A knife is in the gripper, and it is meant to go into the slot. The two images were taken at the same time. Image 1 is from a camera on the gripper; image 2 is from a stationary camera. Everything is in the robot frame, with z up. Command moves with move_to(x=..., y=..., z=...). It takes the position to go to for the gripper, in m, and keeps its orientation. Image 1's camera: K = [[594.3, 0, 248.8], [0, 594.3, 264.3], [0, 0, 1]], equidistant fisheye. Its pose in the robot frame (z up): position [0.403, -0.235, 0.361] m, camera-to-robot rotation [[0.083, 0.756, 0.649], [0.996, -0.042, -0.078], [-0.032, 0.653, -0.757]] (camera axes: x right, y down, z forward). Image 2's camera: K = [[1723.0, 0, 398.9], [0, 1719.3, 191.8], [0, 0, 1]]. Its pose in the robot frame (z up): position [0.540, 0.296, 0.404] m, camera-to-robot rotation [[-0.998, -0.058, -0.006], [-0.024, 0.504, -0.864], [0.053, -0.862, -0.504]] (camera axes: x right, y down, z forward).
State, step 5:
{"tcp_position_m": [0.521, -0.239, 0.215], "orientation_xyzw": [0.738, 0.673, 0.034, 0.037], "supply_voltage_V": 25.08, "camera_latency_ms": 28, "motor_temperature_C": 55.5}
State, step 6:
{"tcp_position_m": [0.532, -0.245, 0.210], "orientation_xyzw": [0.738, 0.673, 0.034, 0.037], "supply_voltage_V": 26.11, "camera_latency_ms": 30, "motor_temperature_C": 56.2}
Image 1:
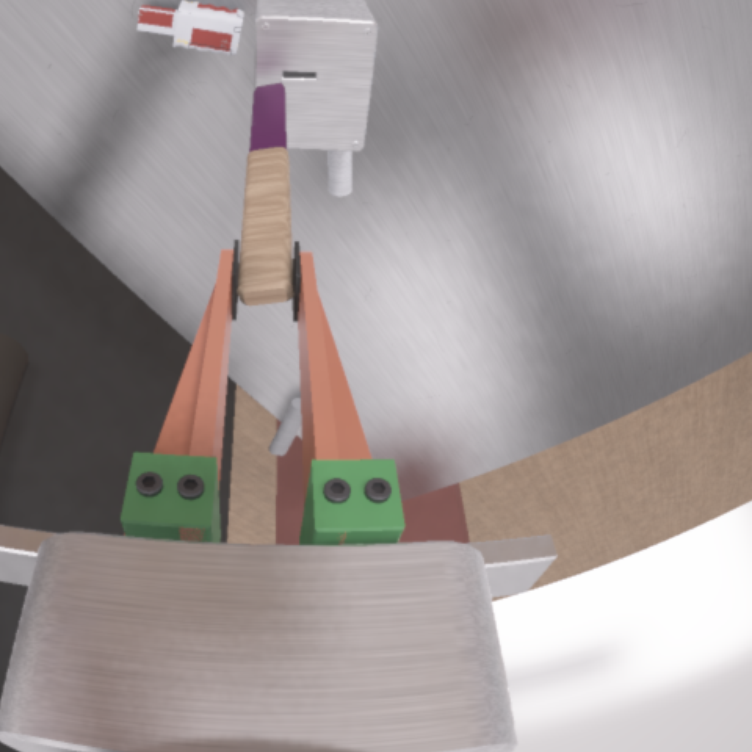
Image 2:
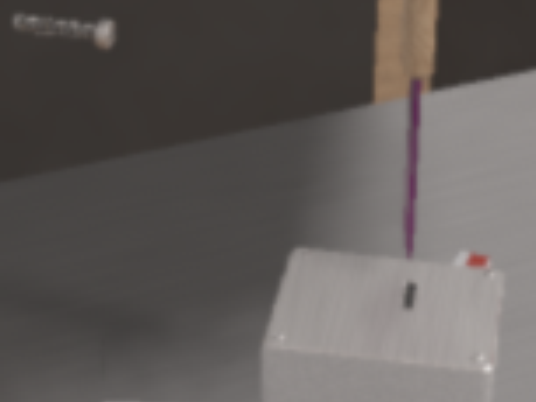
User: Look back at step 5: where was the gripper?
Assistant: [0.521, -0.239, 0.215]

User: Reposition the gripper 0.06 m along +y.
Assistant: move_to(x=0.532, y=-0.185, z=0.210)

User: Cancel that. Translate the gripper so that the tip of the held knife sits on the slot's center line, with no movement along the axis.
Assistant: move_to(x=0.531, y=-0.228, z=0.210)
